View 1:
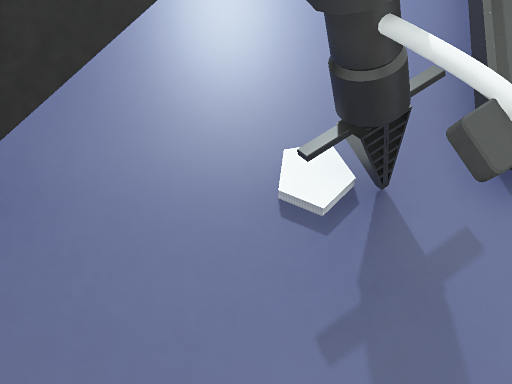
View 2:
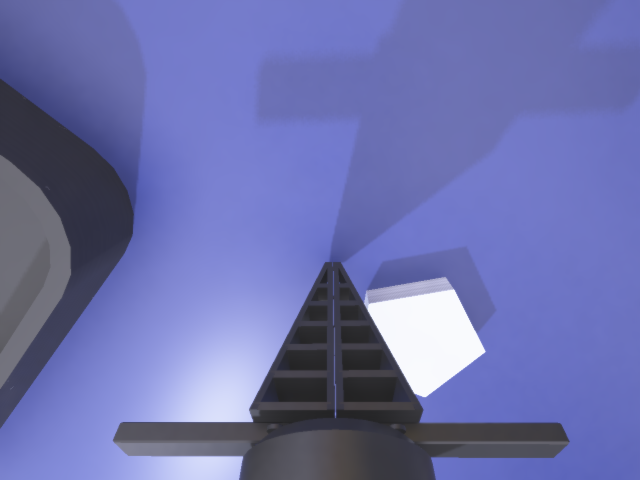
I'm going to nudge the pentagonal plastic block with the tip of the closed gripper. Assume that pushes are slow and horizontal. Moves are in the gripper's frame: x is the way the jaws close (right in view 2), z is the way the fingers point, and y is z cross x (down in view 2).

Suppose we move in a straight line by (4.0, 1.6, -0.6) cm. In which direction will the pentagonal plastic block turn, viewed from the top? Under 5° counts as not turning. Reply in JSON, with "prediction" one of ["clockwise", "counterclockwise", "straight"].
{"prediction": "clockwise"}
